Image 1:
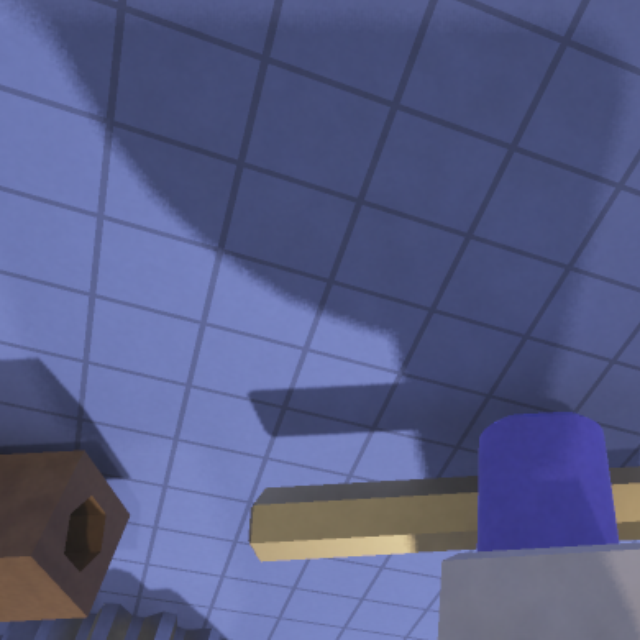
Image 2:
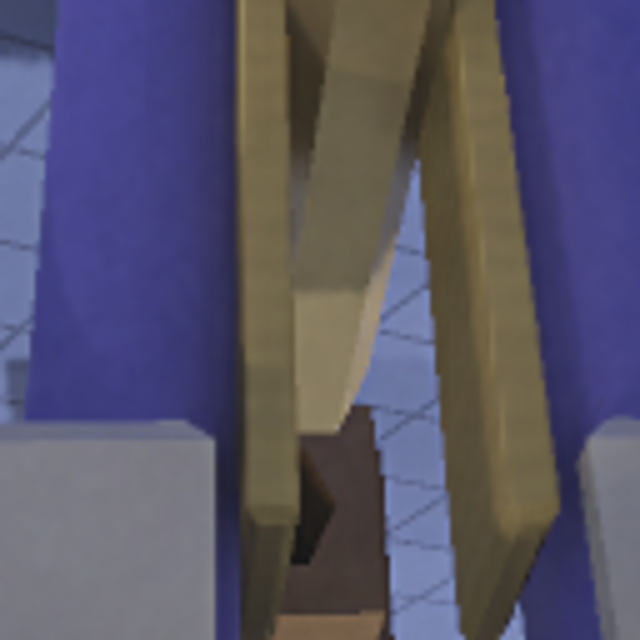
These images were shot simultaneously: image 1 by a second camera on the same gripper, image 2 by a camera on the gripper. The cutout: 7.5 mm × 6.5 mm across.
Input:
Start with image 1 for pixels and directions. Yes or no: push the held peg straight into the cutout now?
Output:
Yes. It's lined up and straight, so guide it straight in.
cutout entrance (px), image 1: (86, 533)
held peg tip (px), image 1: (258, 524)
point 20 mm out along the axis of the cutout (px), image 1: (279, 522)
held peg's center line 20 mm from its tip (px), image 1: (451, 513)
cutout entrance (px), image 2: (275, 505)
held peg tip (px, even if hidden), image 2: (300, 375)
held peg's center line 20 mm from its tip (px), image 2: (333, 185)
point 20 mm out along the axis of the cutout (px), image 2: (301, 357)
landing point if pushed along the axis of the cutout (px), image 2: (277, 505)
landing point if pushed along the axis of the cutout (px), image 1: (86, 533)
